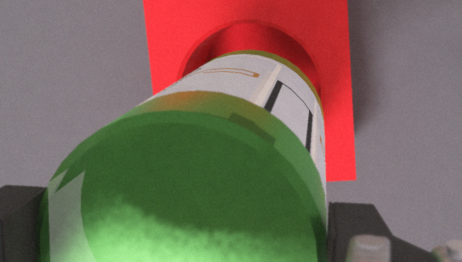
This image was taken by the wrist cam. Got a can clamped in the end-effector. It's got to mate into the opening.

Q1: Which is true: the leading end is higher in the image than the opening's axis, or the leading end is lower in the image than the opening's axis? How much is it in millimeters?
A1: 4.9 mm lower
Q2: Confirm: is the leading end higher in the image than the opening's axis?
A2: no
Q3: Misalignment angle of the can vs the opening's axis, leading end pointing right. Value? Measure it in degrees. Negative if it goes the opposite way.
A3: 1
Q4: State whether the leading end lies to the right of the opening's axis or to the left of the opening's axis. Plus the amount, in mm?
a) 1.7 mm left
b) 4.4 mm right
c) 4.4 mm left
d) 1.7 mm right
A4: b
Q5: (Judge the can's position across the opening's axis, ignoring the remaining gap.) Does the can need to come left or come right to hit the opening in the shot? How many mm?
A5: Left, 4.4 mm
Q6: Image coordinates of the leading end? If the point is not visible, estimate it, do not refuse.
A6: x=251, y=122
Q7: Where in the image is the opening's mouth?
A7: x=249, y=95
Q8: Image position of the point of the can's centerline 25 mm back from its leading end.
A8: x=243, y=137
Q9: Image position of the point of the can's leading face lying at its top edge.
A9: x=250, y=54
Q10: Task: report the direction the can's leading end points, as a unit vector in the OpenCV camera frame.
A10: [0.06, -0.17, 0.98]
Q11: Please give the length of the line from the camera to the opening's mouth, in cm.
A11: 27.4 cm
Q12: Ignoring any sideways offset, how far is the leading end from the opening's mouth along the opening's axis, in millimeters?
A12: Hard to tell from nearly end-on: probably 29 to 57 mm. A side view would help.
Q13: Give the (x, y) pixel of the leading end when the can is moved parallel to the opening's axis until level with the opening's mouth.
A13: x=259, y=105
